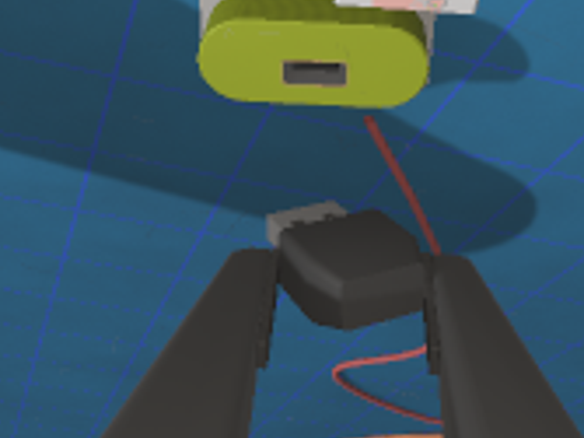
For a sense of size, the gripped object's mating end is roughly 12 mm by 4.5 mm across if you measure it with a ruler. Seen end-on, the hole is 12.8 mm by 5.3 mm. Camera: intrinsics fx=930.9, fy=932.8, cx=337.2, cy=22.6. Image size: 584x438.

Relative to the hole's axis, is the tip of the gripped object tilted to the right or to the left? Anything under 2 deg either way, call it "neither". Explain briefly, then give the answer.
Tip at (301, 219)
20 mm back along its center line: (352, 267)
If it were straight, that would be at (292, 309)
The difference has a component of 55.8 px to the right
At about 6.86 px/mm, that's 55.8 / 6.86 = 8.1 mm
Its back end leans asin(8.1 / 20) = 24° that way, so its tip points to the left
So: Left

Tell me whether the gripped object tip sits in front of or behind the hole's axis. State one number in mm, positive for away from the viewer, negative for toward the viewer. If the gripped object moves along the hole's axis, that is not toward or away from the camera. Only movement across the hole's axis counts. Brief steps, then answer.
Tip at (301, 219), hole at (314, 73)
Gap along the axis ≈ 41.8 mm
Pushed straight in, it lands at (314, 86)
Its miss has a component of 13.1 px away from the viewer
Scale that way ≈ 4.21 px/mm
Offset = 13.1 / 4.21 = 3.1 mm
So: 3.1

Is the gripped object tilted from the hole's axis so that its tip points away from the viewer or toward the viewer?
Away
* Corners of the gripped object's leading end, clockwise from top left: (266, 214), (333, 199), (334, 225), (267, 240)
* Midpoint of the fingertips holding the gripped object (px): (350, 260)
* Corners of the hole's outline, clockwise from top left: (283, 60), (346, 63), (345, 86), (283, 82)
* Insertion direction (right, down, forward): [0.03, -0.46, 0.88]
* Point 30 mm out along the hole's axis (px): (305, 161)
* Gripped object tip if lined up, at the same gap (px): (301, 204)
